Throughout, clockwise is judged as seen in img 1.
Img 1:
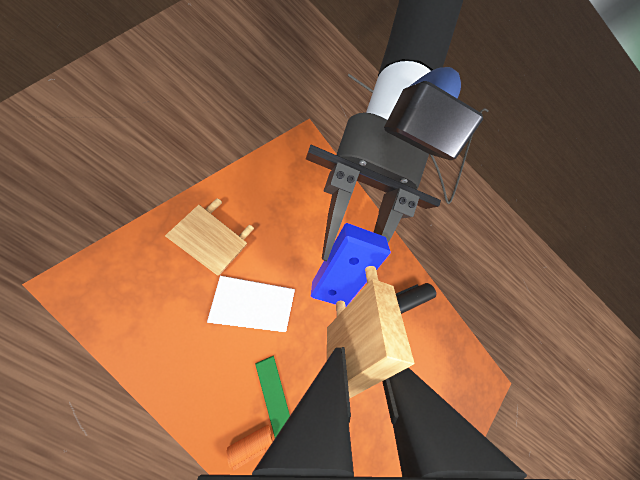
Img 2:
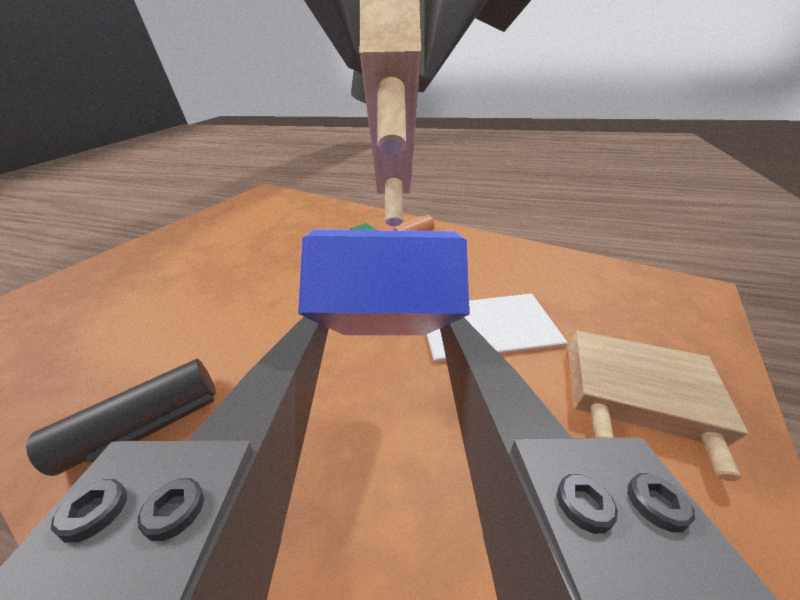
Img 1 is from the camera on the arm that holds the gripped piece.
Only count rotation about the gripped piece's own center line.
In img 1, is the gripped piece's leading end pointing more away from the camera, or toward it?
away
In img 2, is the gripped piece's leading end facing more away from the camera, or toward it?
toward
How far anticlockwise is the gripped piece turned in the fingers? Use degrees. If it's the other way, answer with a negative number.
-24
